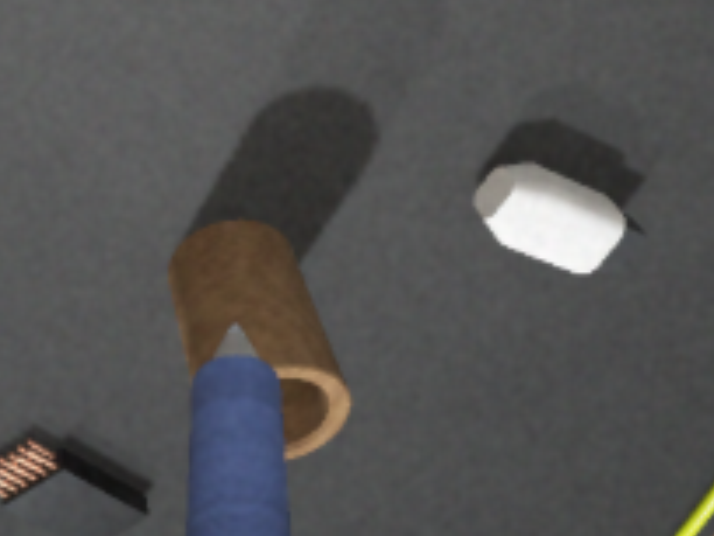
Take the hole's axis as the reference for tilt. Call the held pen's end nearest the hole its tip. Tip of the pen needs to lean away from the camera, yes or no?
No
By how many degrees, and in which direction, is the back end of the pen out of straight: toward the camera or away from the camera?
6.9°, toward the camera
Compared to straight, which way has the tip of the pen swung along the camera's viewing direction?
Away from the camera
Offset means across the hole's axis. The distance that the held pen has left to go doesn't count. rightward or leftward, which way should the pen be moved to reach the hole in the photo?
rightward
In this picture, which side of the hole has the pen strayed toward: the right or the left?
It has strayed toward the left.
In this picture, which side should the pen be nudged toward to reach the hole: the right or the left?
It should be nudged toward the right.
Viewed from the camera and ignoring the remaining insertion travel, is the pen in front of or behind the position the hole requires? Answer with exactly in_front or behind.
in_front
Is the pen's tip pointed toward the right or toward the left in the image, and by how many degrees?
Toward the right, 8.7°
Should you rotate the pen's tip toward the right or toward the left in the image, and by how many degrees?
Toward the left, 8.7°
